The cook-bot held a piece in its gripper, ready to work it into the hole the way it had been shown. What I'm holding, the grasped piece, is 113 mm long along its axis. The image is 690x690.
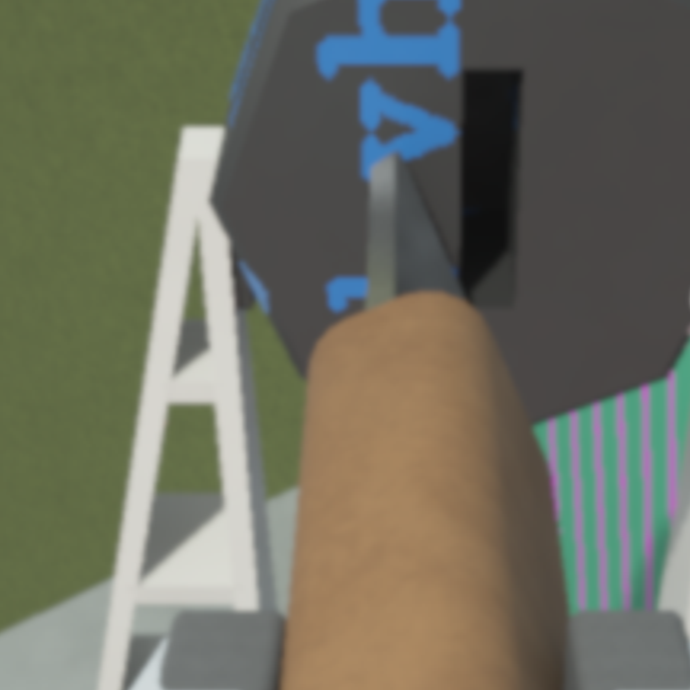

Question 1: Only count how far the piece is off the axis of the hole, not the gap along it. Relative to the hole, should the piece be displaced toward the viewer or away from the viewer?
Toward the viewer
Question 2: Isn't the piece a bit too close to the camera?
No
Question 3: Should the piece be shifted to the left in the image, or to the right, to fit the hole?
It should be shifted to the right.
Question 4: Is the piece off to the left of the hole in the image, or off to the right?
It's off to the left.
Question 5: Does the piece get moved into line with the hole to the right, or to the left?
right
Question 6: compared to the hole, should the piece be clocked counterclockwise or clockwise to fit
clockwise
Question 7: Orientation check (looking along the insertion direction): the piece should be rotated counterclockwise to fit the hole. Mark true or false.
False
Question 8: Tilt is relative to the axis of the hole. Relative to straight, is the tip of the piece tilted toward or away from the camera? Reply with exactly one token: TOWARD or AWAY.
AWAY
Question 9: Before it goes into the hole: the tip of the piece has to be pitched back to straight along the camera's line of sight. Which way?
Toward the lens
